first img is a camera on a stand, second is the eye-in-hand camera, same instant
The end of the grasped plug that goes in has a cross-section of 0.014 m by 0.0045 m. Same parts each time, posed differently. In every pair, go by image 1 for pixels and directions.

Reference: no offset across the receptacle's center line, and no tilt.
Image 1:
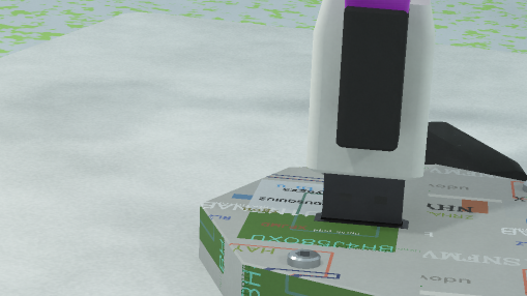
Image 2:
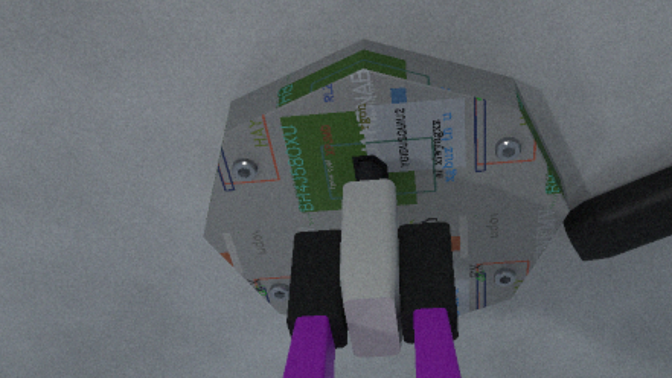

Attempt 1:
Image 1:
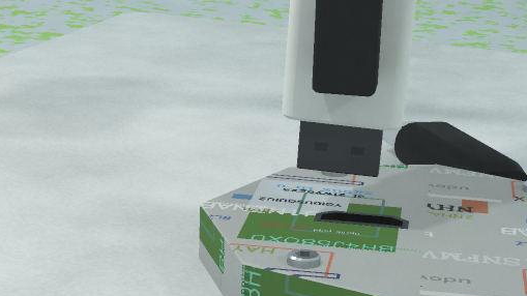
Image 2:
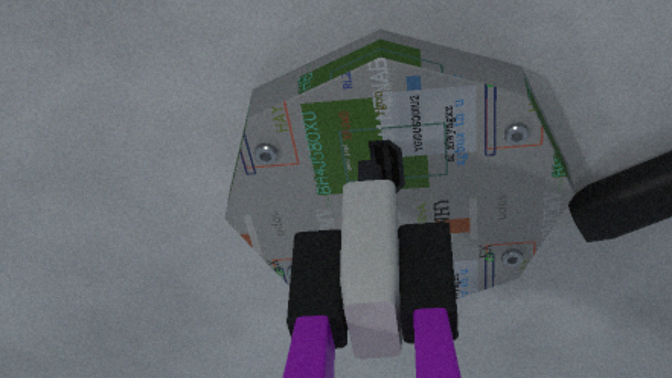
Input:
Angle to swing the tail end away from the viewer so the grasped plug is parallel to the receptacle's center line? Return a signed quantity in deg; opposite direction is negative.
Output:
0
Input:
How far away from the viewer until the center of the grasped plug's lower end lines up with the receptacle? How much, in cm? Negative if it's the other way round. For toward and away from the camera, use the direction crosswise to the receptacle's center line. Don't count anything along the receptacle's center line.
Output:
0.3
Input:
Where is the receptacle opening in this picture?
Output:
(362, 219)
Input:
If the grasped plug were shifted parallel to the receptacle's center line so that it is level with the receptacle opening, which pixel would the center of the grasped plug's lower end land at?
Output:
(335, 221)

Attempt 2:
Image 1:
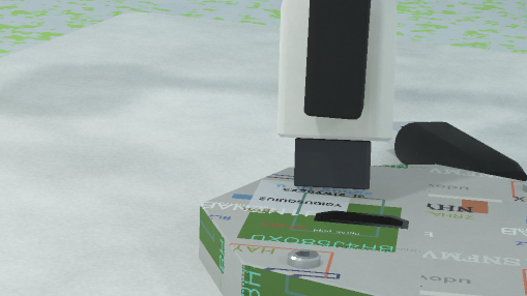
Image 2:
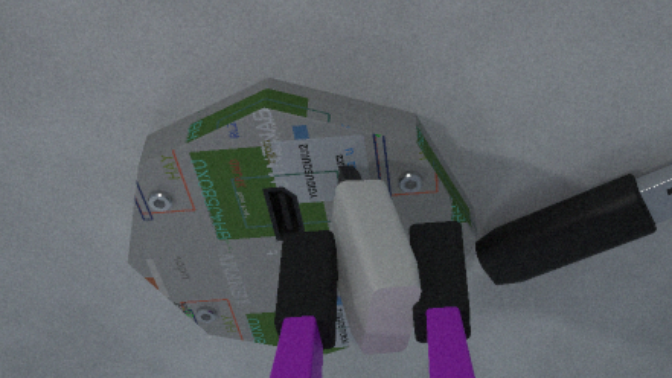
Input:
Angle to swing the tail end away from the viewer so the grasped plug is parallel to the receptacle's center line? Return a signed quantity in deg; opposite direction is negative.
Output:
-14
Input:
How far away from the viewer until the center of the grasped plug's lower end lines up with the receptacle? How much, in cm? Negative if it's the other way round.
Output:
-1.5
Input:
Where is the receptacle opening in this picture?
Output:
(362, 219)
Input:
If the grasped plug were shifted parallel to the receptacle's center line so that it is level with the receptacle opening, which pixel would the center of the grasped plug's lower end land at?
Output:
(332, 193)

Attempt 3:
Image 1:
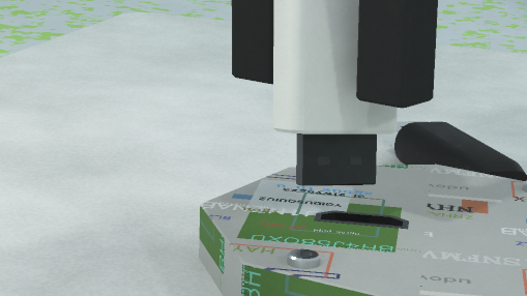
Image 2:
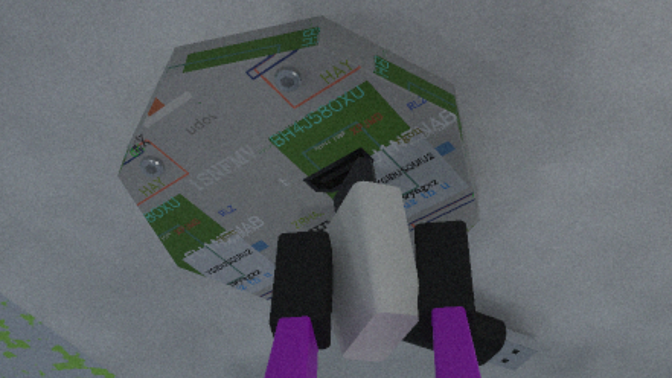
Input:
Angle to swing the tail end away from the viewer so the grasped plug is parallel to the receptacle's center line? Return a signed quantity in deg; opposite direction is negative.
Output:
-11
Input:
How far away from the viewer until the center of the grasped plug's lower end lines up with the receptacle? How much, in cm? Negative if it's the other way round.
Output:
0.1
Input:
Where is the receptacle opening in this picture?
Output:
(362, 219)
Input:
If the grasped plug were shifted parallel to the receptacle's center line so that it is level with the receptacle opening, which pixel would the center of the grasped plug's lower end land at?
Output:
(332, 218)

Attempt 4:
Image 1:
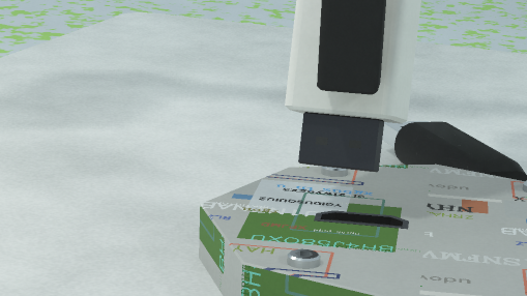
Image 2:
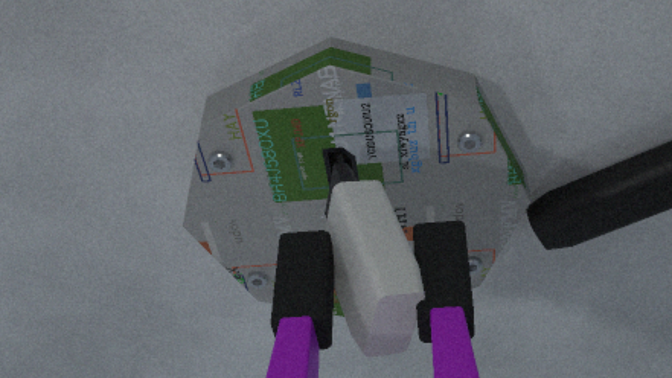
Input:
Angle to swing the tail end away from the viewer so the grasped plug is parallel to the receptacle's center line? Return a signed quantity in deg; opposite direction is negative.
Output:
-16
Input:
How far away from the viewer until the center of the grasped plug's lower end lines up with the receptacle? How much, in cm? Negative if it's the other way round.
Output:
0.0
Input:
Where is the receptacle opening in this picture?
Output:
(362, 219)
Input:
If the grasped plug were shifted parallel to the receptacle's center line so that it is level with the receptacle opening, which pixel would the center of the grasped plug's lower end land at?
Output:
(336, 216)
